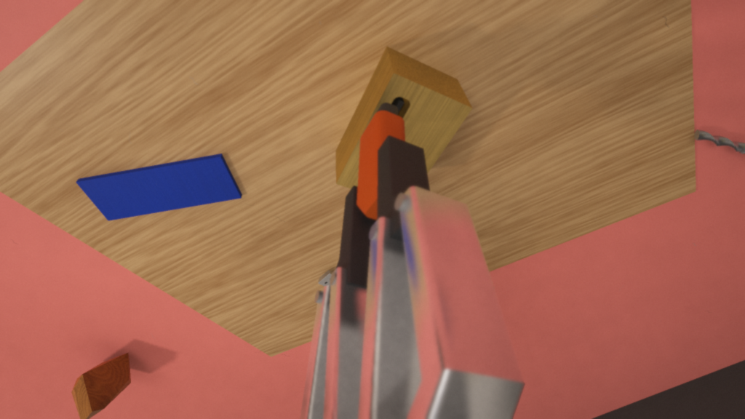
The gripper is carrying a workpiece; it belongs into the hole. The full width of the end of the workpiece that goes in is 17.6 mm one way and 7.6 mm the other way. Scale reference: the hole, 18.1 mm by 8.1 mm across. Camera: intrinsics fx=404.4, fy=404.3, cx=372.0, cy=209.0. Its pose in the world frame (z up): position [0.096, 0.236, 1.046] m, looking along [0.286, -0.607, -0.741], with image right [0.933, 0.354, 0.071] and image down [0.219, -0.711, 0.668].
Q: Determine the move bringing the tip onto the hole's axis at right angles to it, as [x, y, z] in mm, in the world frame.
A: [7.5, -1.1, 0.0]
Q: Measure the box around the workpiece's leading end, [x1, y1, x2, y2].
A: [366, 102, 397, 135]
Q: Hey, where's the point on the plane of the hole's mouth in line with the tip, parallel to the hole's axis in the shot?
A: (380, 108)
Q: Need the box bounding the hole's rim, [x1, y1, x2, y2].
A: [379, 96, 410, 133]
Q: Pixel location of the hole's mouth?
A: (394, 115)
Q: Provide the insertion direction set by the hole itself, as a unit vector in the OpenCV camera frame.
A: [-0.07, -0.67, 0.74]
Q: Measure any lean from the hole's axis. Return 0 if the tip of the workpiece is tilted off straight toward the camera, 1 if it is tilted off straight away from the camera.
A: 0
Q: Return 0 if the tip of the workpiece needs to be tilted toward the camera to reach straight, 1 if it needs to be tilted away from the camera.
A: 1
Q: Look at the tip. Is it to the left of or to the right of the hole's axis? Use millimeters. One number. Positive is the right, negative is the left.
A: -6
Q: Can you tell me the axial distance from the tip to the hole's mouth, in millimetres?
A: 9 mm
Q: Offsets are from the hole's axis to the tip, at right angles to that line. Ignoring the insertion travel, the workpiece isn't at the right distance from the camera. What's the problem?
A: It's too close to the camera.
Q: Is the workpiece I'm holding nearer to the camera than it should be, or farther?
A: It's nearer than it should be.
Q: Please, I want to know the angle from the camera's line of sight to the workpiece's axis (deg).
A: 39 degrees
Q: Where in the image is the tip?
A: (381, 119)
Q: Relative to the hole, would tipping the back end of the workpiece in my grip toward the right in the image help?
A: Yes
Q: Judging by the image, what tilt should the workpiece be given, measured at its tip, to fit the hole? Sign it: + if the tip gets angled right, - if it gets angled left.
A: -7°
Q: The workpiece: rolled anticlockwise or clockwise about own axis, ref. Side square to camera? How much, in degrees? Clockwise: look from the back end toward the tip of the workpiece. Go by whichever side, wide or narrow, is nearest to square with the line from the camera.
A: clockwise, 27 degrees
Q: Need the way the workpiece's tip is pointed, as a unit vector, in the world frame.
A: [0.02, 0.19, -0.98]
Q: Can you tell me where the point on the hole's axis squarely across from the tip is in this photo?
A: (397, 126)
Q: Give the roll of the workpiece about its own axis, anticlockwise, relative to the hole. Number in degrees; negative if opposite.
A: 0
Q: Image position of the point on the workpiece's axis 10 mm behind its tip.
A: (381, 135)
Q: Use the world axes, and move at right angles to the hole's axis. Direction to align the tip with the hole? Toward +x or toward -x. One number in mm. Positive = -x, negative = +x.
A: -7
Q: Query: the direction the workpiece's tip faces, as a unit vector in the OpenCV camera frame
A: [0.02, -0.79, 0.62]
